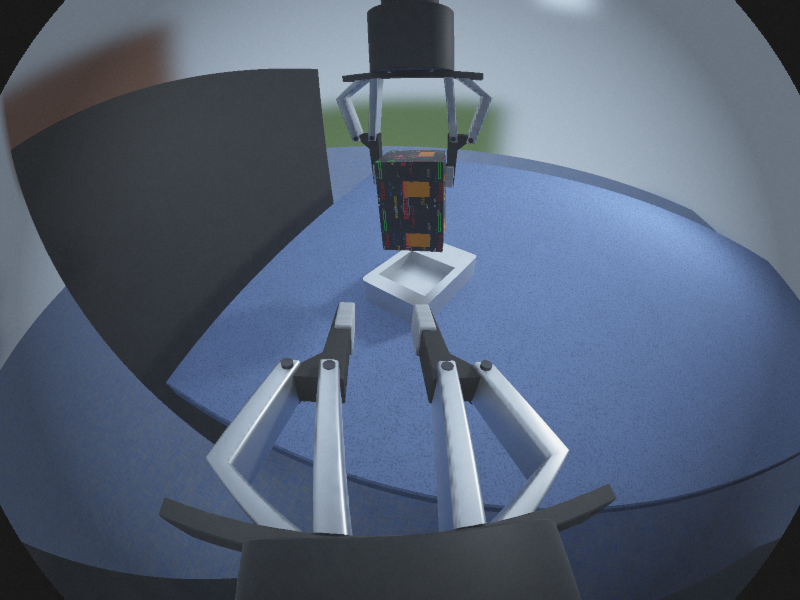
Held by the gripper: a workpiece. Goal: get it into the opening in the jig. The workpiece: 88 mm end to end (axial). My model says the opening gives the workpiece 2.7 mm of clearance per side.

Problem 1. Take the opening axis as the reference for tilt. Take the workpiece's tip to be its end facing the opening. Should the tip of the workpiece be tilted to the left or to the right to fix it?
The tip should be tilted to the left.
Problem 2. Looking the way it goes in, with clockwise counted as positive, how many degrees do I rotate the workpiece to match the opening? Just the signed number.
+28
